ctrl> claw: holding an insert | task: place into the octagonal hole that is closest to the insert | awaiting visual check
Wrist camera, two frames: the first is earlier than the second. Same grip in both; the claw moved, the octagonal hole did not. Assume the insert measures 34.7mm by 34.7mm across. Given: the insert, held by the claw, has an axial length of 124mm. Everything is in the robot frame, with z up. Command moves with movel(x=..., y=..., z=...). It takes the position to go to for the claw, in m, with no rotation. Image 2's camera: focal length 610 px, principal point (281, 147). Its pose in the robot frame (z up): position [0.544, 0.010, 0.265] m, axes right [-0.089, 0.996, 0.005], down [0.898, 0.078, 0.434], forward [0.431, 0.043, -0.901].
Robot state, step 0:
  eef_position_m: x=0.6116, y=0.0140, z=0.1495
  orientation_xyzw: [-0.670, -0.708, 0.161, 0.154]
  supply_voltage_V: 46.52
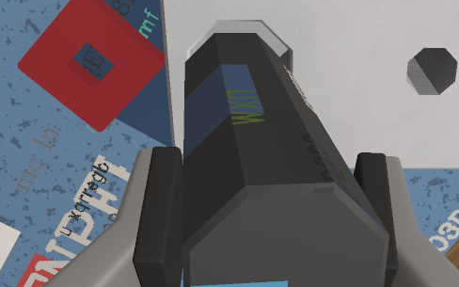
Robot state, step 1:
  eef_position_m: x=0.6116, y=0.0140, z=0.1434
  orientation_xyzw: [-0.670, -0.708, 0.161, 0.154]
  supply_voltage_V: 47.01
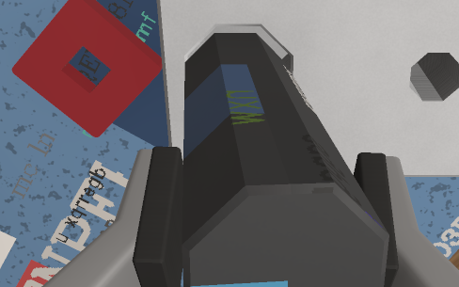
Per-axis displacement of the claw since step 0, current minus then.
x=0.0000, y=0.0000, z=-0.0061
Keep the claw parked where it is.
movel(x=0.6116, y=0.0140, z=0.1434)
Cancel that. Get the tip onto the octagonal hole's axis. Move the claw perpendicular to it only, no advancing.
movel(x=0.6115, y=0.0154, z=0.1434)
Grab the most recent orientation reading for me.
[-0.670, -0.708, 0.161, 0.154]
